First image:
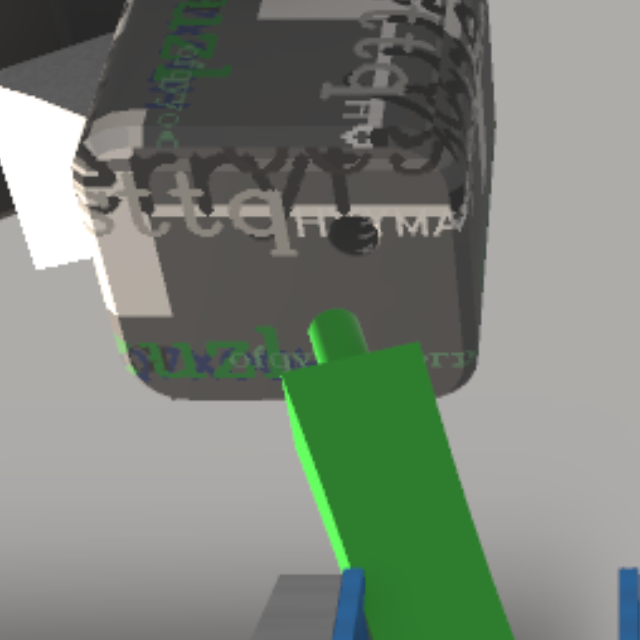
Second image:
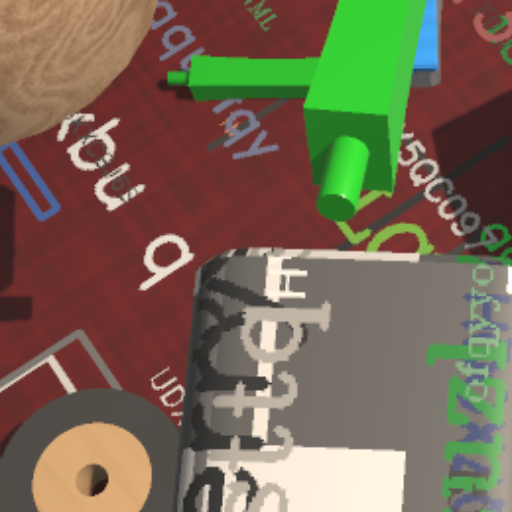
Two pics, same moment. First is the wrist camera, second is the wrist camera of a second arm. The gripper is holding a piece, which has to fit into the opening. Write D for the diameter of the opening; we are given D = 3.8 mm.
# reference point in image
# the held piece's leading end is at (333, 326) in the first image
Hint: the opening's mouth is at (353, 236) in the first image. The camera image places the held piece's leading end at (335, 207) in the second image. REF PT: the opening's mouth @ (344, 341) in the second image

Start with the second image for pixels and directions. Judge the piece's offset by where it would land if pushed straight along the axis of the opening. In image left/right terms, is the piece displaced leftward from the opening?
Yes
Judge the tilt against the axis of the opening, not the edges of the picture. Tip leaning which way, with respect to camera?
Toward the camera.
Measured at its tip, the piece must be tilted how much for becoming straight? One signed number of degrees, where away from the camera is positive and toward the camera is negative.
+18°
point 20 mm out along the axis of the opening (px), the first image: (325, 421)
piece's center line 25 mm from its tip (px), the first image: (424, 599)
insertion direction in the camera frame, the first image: [-0.01, -0.74, 0.67]
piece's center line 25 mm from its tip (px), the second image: (381, 15)
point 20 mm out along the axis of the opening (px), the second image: (361, 126)
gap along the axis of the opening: 12.2 mm
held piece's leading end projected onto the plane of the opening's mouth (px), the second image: (325, 340)
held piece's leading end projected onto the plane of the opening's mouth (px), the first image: (350, 218)
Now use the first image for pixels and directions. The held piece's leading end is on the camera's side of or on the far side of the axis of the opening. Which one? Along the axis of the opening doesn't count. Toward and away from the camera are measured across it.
camera's side
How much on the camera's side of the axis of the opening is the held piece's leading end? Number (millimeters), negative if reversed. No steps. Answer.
1.6
